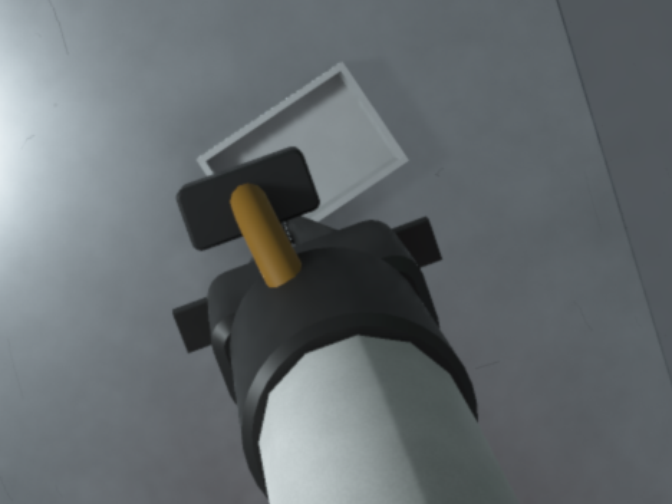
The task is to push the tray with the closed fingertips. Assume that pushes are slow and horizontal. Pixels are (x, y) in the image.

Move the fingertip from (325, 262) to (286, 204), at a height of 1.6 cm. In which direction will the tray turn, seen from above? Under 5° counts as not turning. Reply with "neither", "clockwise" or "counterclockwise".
clockwise
